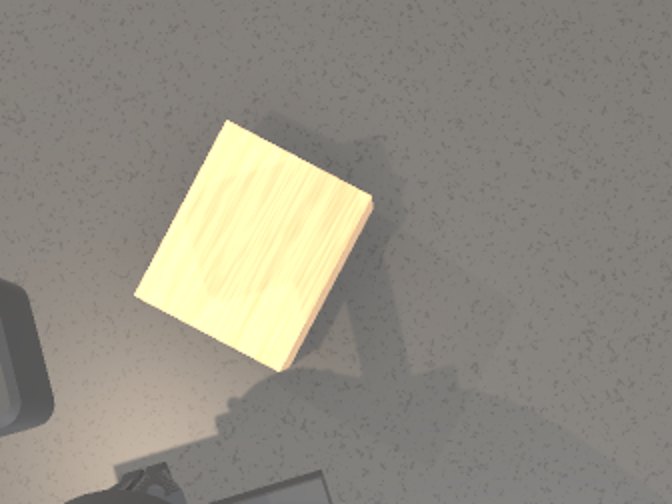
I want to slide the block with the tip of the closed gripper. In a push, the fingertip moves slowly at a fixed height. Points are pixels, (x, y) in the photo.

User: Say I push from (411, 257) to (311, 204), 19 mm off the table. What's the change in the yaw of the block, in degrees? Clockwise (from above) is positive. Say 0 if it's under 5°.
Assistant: -28
